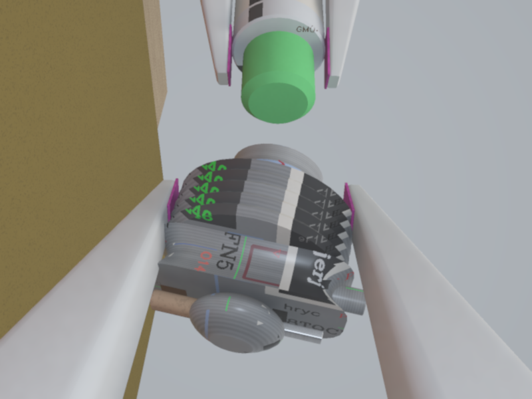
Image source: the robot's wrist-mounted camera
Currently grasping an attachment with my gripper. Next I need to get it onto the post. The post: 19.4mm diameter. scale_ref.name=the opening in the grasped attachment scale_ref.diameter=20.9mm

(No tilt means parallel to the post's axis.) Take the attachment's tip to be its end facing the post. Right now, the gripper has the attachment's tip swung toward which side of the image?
Right

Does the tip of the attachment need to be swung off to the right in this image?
No.

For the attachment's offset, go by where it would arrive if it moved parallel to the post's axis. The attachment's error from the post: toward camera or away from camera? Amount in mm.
Away from camera, 11 mm.
